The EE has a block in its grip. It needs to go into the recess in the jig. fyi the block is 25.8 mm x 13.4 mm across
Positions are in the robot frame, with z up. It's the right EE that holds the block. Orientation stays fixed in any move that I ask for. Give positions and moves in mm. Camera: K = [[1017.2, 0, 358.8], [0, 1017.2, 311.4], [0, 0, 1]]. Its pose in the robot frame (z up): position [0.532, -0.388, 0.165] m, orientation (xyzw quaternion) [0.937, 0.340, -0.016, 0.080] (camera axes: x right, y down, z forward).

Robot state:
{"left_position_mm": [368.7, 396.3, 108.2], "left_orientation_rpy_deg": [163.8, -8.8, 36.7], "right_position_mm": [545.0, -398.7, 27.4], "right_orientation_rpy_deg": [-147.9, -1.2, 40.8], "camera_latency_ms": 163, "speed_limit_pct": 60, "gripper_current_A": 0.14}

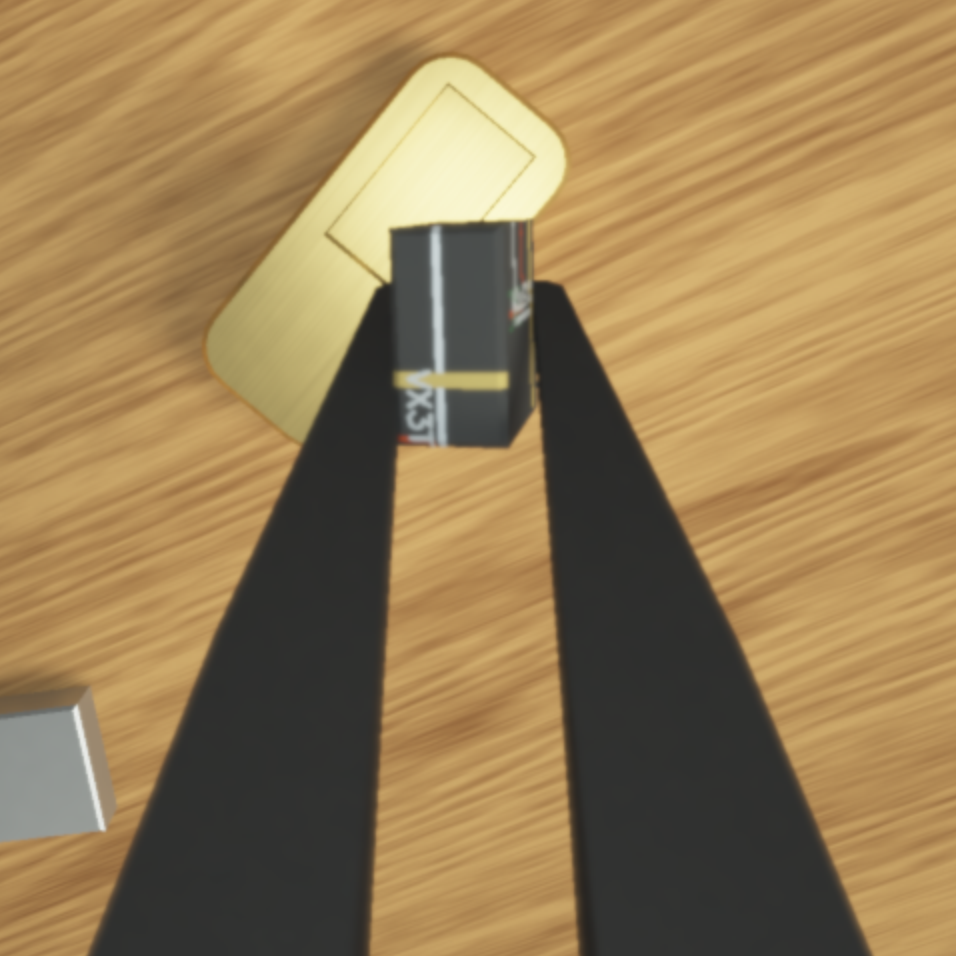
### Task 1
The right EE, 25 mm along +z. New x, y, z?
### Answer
[545.0, -398.7, 52.4]
